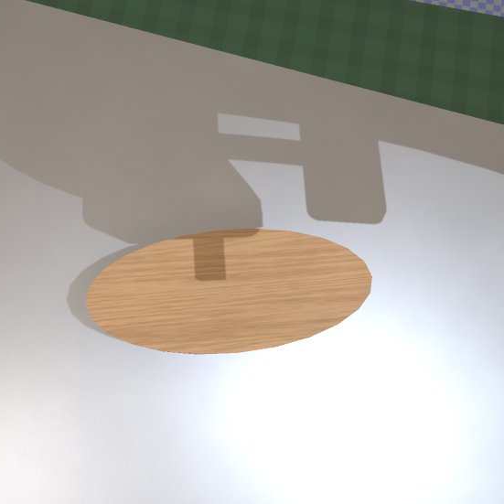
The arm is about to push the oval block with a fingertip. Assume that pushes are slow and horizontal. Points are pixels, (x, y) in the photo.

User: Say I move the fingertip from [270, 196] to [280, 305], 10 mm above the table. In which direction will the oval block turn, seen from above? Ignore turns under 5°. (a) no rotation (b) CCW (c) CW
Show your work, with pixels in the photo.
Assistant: In the photo, it goes mostly down.
The center of mass is at [225, 294].
The push's line passes right of the center of mass.
Pushing down, right of the center of mass, turns it clockwise.
Answer: c
